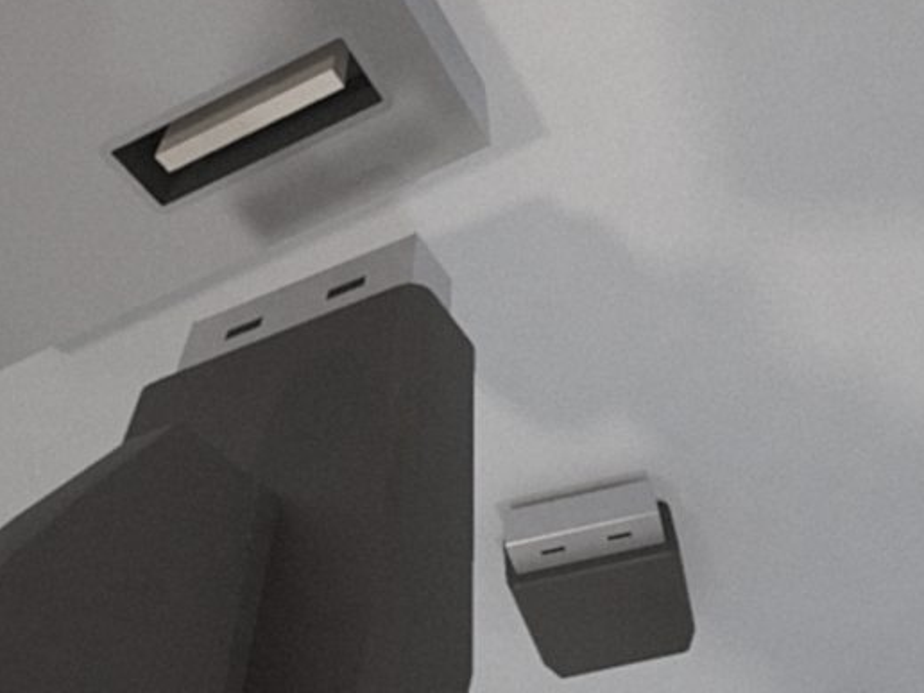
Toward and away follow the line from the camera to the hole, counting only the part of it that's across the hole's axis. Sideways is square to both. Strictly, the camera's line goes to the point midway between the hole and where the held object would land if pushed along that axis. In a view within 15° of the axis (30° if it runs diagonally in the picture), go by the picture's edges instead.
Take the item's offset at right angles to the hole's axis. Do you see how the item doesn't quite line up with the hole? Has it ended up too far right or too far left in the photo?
It's ended up too far right.
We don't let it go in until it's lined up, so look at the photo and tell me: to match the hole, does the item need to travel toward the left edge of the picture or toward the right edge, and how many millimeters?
Toward the left edge, 10 mm
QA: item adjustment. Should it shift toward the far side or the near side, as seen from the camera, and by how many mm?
Near side, 10 mm
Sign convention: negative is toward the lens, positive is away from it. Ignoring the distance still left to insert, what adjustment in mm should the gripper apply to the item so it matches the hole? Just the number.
-10
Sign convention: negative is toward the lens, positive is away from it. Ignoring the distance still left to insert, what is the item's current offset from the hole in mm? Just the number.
10
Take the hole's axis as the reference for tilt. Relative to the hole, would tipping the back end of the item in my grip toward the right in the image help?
Yes
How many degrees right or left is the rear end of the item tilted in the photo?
2° left.
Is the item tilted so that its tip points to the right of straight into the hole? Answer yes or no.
yes
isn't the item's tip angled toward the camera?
yes
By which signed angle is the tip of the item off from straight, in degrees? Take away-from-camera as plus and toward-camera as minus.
-3°
